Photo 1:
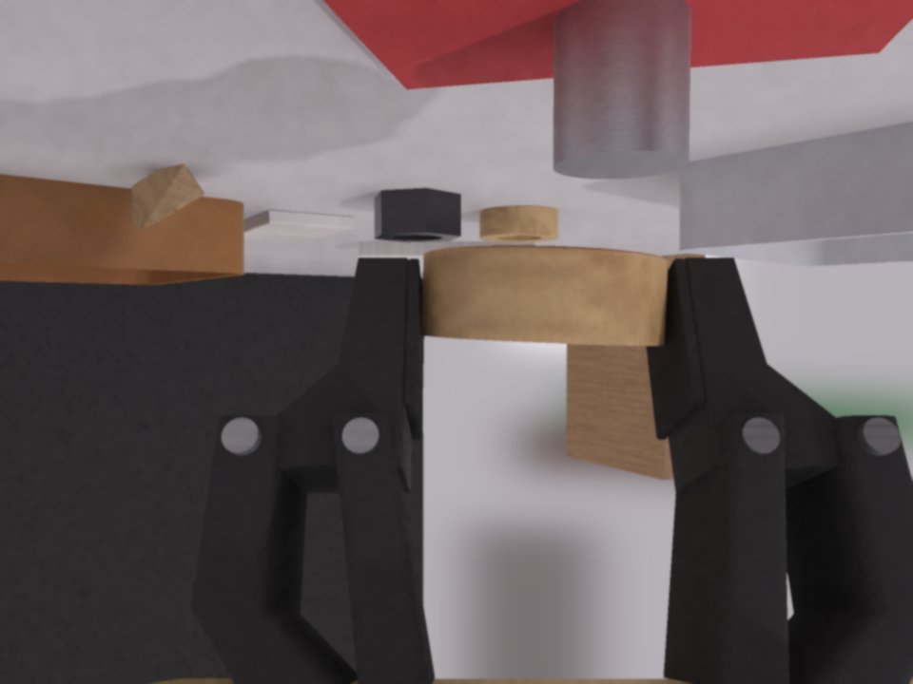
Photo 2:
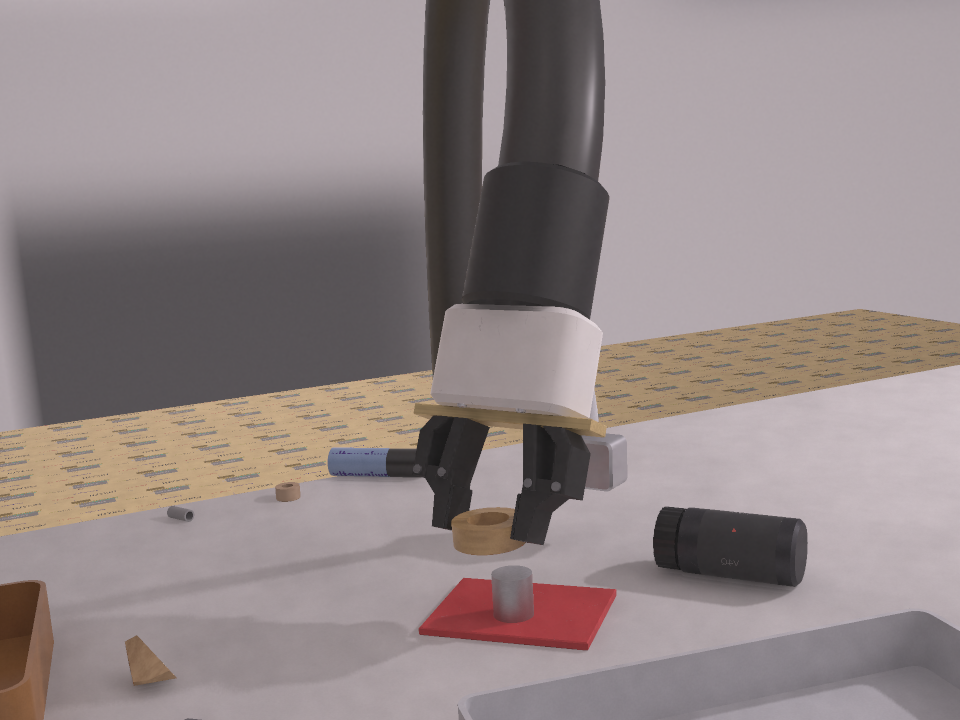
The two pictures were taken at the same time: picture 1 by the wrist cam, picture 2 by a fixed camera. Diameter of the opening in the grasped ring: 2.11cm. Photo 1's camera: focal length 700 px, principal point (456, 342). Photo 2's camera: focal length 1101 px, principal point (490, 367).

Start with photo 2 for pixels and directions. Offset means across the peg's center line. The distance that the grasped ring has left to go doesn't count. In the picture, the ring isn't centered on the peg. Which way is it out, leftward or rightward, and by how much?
Leftward, 10 mm
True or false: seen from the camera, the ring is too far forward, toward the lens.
False
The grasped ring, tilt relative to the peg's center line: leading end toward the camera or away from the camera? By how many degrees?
Toward, 1°
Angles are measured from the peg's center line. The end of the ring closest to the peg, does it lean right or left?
It leans right.
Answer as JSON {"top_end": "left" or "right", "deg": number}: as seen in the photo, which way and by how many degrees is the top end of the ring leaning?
{"top_end": "left", "deg": 2}
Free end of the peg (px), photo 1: (619, 166)
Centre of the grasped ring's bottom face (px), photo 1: (543, 258)
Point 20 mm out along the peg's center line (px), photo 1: (618, 297)
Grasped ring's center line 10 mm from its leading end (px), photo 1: (540, 323)
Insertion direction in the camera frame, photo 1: [0.00, -1.00, -0.04]
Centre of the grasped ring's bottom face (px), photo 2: (490, 542)
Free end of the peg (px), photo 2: (511, 573)
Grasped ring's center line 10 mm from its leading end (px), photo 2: (488, 523)
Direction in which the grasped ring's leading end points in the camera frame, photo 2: [0.08, 0.98, 0.17]
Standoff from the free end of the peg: 14 mm
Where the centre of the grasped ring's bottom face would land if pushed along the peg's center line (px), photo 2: (491, 569)
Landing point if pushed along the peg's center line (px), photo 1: (543, 165)
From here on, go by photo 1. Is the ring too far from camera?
No
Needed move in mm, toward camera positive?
-2 mm
